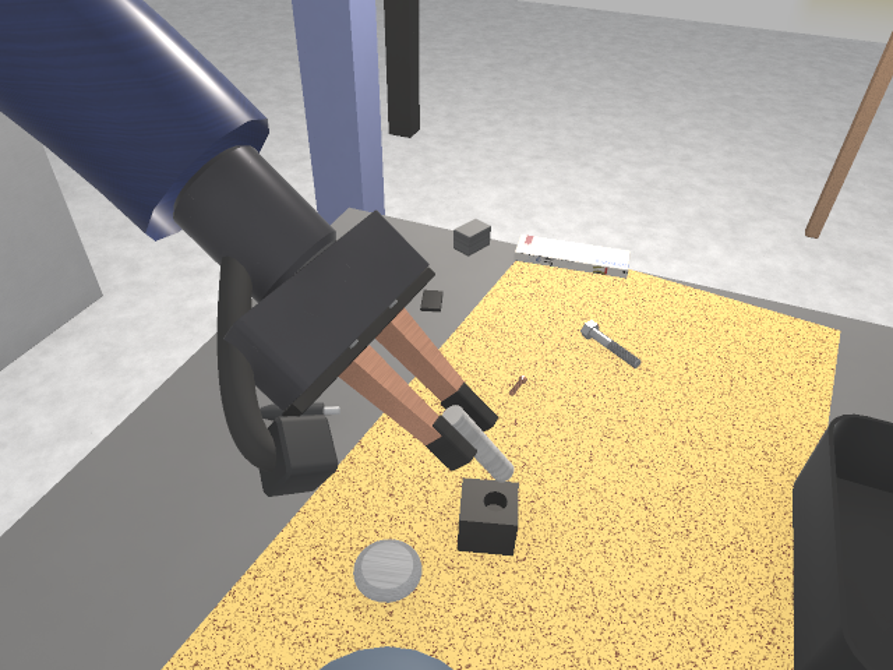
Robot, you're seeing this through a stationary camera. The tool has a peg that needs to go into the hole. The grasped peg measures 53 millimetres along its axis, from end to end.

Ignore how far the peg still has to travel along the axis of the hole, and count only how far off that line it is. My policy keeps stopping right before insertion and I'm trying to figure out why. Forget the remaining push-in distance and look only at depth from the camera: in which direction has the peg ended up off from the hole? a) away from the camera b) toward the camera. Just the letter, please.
a

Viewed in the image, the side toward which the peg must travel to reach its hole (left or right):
Left

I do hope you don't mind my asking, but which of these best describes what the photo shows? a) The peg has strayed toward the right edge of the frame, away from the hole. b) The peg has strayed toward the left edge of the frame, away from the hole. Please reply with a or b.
a

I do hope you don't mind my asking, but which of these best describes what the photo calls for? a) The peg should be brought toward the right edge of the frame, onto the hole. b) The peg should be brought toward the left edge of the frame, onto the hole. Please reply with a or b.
b

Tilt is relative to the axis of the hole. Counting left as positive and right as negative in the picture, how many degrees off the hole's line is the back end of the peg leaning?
32°

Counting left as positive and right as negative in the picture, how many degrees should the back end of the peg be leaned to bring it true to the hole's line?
-32°

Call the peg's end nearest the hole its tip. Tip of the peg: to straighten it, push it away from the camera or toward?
Toward

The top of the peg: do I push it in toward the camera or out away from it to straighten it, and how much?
Out away from the camera, 9 degrees

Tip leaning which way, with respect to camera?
Away from the camera.
